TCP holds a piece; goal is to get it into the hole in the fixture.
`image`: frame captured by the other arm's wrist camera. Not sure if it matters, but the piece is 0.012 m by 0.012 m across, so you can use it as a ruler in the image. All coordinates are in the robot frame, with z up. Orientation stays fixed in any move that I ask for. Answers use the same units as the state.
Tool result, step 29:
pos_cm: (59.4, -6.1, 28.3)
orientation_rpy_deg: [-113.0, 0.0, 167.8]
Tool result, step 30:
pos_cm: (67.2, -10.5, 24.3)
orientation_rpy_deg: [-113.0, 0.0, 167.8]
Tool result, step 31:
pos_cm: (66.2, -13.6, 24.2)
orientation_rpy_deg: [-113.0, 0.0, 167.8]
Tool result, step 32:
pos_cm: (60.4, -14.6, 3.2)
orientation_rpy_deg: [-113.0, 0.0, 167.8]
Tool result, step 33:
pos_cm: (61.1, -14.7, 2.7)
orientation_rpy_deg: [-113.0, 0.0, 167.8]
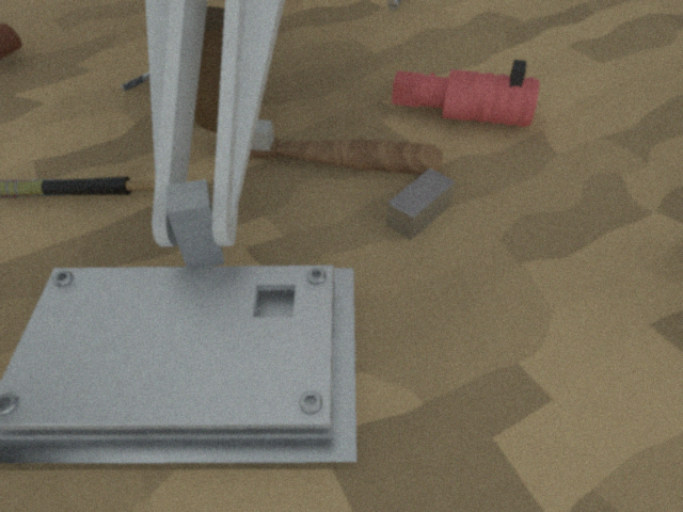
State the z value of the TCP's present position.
2.7

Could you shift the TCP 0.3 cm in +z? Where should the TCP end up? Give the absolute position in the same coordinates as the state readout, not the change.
(61.1, -14.7, 3.0)

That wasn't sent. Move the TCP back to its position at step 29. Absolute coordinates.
(59.4, -6.1, 28.3)
